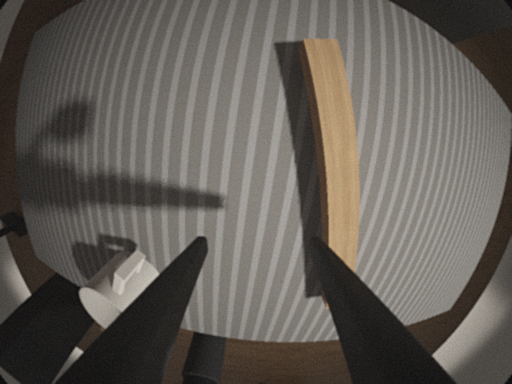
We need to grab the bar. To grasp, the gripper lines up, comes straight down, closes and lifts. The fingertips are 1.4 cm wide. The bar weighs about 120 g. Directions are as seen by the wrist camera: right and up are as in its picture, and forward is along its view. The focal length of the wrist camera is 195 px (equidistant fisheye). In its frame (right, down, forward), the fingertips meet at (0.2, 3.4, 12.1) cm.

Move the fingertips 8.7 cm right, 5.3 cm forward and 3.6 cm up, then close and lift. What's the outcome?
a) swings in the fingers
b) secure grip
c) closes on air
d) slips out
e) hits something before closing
b

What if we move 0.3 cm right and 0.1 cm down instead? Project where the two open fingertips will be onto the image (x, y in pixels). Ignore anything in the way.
(212, 246) and (313, 246)

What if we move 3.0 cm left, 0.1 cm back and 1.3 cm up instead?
(164, 222) and (263, 225)

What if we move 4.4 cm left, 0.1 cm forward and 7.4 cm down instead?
(164, 323) and (244, 333)

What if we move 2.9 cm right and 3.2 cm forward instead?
(252, 234) and (331, 233)

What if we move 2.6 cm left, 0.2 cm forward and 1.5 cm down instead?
(173, 262) and (268, 267)

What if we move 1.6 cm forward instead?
(212, 238) and (303, 239)

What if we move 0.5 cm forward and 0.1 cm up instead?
(209, 241) and (307, 242)

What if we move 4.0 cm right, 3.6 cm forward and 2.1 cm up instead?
(267, 208) and (343, 207)
